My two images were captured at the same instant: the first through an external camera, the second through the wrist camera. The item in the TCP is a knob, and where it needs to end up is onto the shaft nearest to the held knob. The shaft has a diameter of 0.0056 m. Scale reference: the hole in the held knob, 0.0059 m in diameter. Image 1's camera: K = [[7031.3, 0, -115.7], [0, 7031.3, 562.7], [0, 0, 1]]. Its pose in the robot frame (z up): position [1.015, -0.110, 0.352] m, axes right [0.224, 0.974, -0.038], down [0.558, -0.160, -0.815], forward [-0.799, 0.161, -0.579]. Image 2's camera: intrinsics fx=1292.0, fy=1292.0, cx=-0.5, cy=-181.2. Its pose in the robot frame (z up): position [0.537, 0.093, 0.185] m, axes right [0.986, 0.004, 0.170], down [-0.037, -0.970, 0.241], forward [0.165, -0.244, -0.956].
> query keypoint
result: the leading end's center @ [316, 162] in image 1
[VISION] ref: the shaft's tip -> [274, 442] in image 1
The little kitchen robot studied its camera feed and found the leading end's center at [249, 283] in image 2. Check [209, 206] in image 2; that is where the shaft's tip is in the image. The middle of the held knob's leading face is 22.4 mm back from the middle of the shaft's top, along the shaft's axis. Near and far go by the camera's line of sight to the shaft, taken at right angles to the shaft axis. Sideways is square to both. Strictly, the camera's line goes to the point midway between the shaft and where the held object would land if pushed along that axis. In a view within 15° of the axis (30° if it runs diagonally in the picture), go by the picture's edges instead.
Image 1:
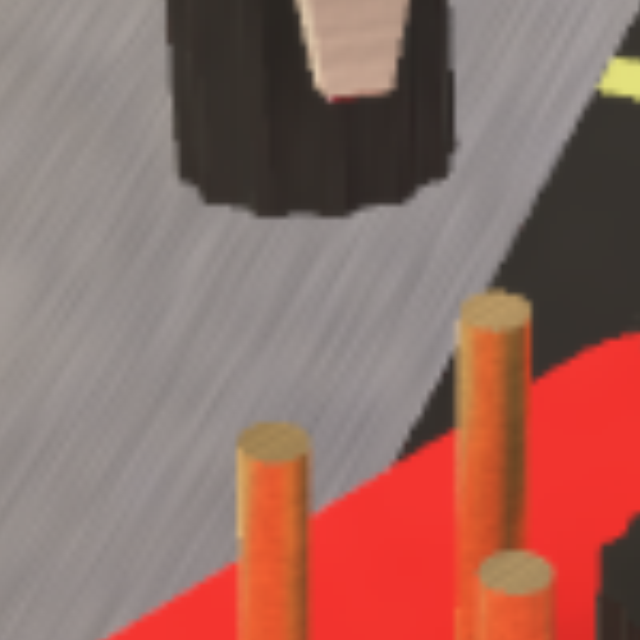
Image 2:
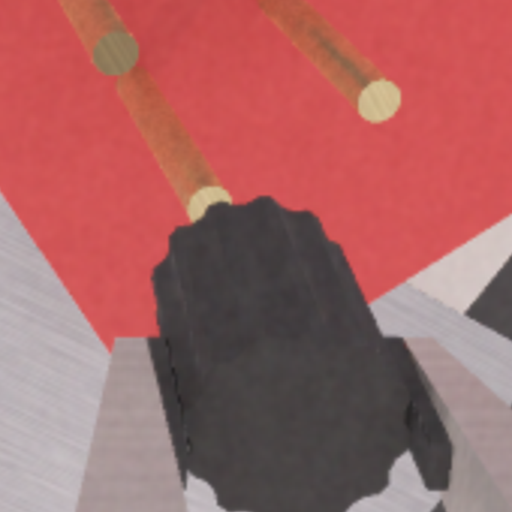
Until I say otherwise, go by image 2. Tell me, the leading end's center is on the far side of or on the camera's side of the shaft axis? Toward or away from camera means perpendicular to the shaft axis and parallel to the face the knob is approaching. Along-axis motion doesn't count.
camera's side

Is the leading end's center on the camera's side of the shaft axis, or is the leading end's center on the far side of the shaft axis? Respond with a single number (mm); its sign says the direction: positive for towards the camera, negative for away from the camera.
5.5

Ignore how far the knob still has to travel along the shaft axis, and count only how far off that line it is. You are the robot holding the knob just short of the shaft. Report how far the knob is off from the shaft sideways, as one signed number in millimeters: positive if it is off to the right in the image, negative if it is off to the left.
-0.7 mm

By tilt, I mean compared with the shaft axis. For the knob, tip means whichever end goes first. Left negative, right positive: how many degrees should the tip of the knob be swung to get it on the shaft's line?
-8°

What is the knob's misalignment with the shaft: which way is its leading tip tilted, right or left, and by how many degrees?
Right, 8 degrees

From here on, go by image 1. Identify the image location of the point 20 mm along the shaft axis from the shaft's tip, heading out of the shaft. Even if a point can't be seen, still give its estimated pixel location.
[272, 221]

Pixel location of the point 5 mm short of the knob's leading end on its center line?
[313, 100]

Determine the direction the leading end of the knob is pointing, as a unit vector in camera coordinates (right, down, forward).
[0.08, 0.89, 0.45]

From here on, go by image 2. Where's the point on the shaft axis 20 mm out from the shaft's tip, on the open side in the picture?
[269, 303]

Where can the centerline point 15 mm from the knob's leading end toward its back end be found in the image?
[280, 378]

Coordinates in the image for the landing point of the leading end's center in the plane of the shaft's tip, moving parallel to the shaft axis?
[184, 177]

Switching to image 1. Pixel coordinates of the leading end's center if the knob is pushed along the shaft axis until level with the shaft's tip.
[317, 408]

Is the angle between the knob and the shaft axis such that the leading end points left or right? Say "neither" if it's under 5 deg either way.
neither

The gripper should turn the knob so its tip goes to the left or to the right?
So the tip goes to the left.

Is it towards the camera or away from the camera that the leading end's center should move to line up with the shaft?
towards

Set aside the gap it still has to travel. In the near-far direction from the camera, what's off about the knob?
It's too far from the camera.
